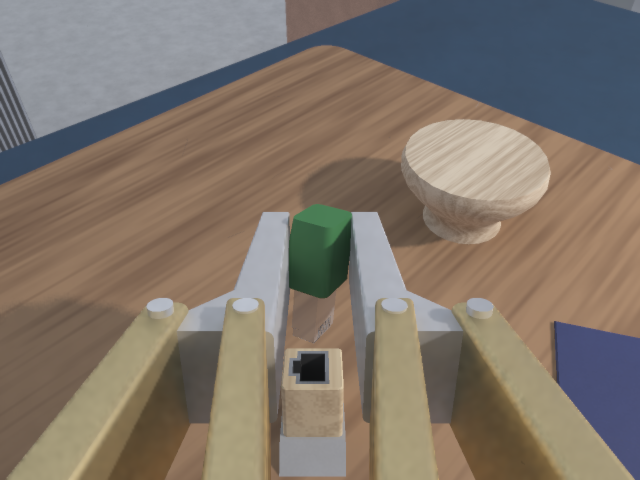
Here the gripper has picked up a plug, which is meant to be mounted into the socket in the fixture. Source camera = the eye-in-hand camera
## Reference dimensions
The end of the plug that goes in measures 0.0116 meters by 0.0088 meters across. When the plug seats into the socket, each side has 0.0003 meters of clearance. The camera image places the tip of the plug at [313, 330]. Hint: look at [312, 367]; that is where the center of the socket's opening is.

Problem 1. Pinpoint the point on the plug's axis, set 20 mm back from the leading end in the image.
[318, 266]
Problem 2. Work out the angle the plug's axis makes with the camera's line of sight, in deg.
56.6
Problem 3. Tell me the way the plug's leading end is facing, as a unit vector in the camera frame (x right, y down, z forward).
[-0.08, 0.91, 0.41]
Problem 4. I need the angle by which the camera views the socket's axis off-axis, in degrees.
49.9
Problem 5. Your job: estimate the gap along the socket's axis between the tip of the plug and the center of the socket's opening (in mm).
12
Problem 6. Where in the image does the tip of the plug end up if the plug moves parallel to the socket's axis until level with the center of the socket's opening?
[313, 363]
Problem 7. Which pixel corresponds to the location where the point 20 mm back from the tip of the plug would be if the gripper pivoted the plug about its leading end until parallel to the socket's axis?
[312, 267]
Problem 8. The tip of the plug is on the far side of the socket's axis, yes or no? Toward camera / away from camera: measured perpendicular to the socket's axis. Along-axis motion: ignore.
Yes
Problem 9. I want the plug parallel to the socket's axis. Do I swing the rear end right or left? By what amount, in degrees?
4.6 degrees left
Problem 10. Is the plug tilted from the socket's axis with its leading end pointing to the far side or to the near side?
Near side
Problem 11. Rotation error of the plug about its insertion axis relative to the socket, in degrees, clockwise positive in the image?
+27.3
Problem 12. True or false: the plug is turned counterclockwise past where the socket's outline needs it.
False
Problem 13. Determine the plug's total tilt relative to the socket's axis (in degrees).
5.4
